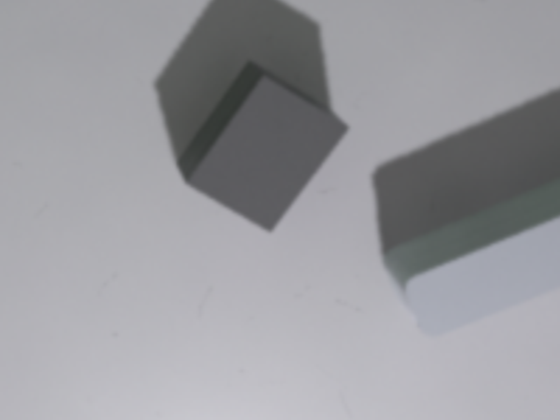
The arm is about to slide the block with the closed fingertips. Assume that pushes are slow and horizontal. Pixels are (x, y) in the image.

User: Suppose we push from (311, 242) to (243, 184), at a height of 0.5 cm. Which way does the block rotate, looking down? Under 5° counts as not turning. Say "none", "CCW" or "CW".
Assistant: CW
